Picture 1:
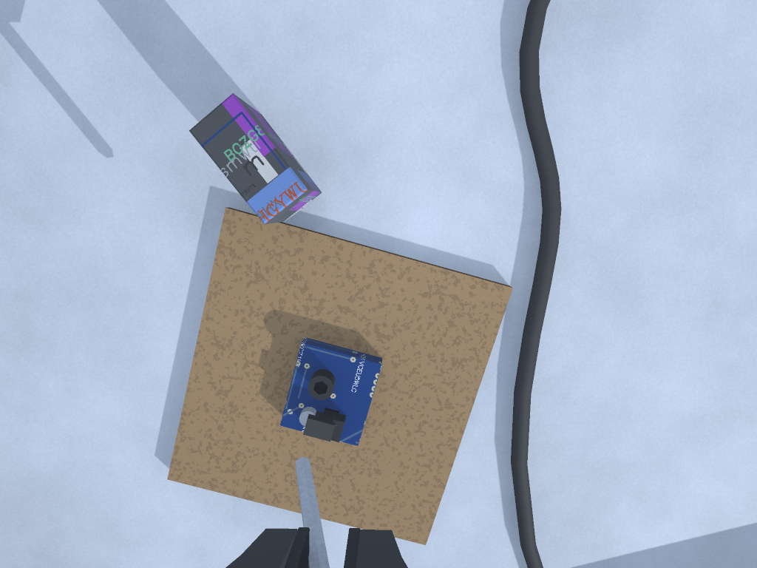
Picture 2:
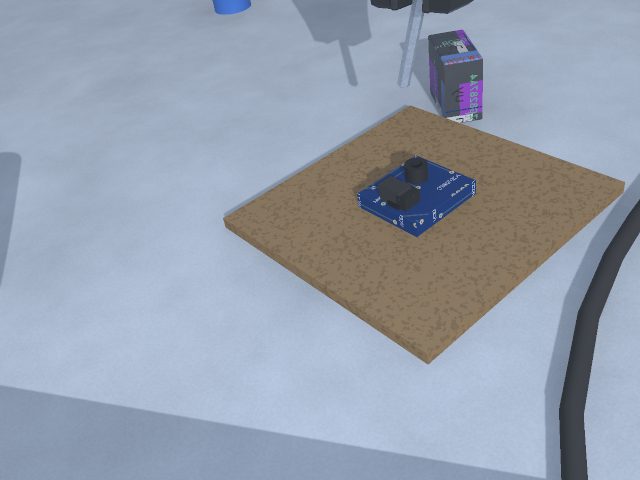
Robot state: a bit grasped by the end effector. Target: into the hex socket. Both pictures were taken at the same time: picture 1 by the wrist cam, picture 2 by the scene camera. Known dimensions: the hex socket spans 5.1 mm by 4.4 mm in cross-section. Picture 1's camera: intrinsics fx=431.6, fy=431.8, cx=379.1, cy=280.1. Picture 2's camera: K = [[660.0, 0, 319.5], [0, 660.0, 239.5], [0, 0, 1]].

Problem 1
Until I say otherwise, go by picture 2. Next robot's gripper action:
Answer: Swing the bit's rear end 12° to the left and 11° further from the camera, pivoting on its leading end. Roll it 15° clockwise, as seen from its rear end. Move the bit 2.6 mm to the right and 5.0 mm further from the camera. Then push it straight in.
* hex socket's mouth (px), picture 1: (320, 387)
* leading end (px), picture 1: (302, 463)
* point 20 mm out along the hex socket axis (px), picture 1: (310, 416)
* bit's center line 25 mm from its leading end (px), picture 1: (314, 539)
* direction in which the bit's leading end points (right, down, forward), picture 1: [-0.27, -0.23, 0.93]
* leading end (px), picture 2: (403, 84)
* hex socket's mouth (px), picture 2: (415, 163)
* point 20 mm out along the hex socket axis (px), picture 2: (412, 115)
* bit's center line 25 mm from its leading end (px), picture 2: (416, 17)
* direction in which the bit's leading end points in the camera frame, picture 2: [-0.06, 0.63, 0.78]
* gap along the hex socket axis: 34.4 mm
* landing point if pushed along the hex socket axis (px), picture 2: (409, 172)
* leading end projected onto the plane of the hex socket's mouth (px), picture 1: (321, 403)
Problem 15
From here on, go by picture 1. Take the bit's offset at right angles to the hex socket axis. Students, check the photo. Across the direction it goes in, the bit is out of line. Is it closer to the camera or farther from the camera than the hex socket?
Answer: Farther
